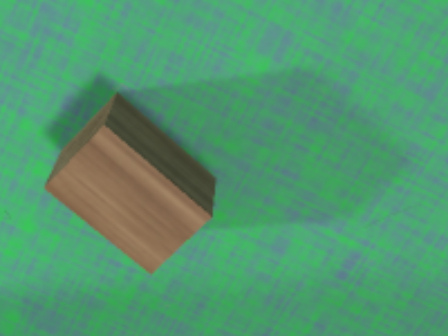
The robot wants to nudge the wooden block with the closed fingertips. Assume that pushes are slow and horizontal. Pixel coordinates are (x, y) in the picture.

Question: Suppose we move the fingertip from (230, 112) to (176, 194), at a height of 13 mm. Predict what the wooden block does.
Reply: It slides, and turns clockwise by about 30° (seen from above).

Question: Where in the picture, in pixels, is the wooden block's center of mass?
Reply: (134, 182)

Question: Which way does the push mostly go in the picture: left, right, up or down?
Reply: down
